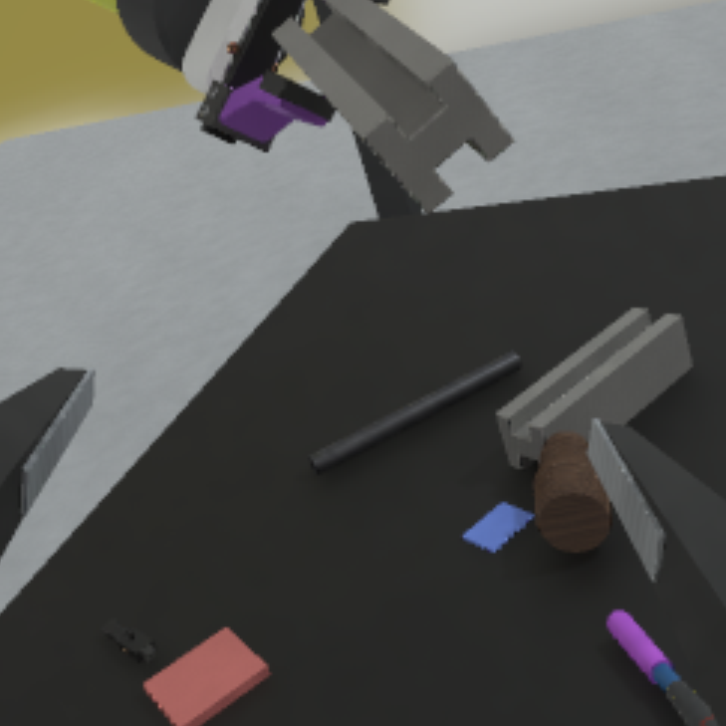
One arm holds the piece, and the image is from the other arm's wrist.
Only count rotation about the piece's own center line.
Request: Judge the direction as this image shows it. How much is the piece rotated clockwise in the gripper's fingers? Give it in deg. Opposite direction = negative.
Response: 21

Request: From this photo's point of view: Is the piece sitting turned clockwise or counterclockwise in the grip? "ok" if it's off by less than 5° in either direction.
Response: clockwise

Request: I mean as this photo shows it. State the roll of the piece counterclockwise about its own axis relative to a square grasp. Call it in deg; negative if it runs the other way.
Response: -21
